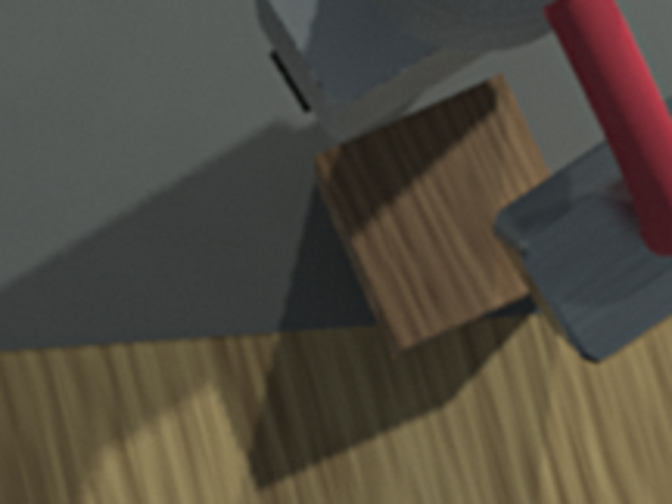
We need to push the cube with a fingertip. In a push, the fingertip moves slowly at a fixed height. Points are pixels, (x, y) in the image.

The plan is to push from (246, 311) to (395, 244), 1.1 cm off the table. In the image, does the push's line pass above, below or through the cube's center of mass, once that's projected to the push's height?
Through it

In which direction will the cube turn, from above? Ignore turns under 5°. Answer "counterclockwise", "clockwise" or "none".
none
